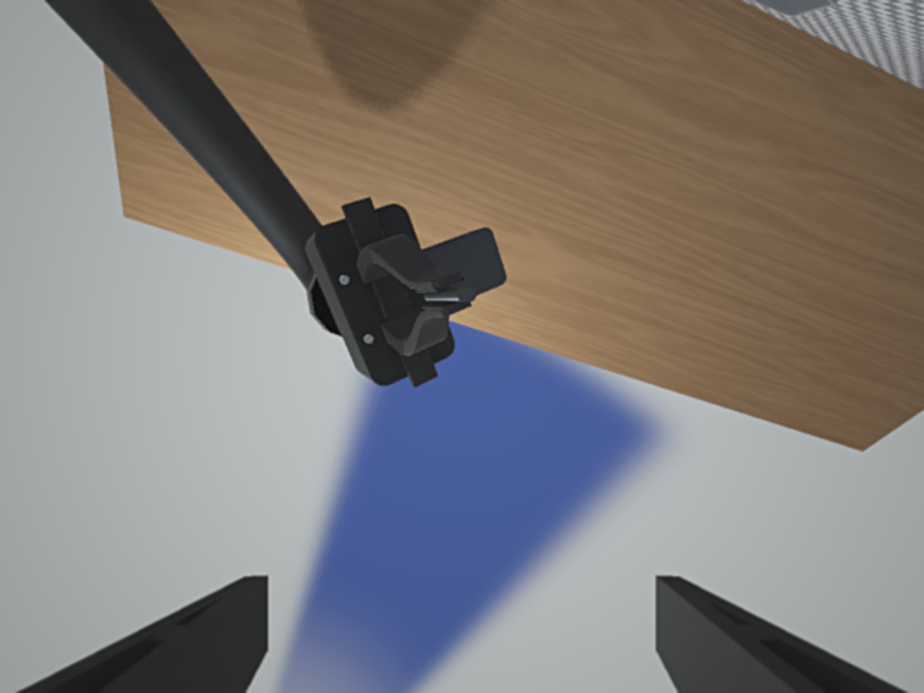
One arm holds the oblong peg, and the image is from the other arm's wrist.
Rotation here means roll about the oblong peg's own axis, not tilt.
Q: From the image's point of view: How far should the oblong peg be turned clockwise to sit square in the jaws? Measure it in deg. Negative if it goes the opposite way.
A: -27

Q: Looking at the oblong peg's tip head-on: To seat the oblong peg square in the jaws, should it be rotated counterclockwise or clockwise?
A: Counterclockwise

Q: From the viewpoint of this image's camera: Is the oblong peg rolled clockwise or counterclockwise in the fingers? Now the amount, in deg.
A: 27° clockwise

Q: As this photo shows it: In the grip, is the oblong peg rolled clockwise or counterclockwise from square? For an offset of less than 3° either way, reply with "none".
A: Clockwise
